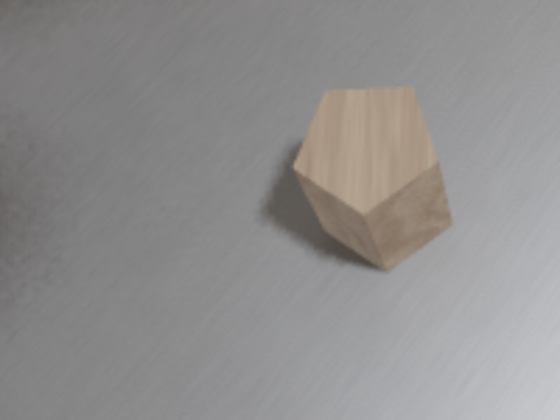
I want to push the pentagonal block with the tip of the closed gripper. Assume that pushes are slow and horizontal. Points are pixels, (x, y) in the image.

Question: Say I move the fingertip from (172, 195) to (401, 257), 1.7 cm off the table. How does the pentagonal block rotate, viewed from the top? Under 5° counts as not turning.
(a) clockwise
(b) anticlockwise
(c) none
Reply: b

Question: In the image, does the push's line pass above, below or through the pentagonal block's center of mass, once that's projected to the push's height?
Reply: Below it

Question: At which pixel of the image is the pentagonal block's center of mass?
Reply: (378, 177)

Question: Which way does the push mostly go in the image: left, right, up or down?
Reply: right
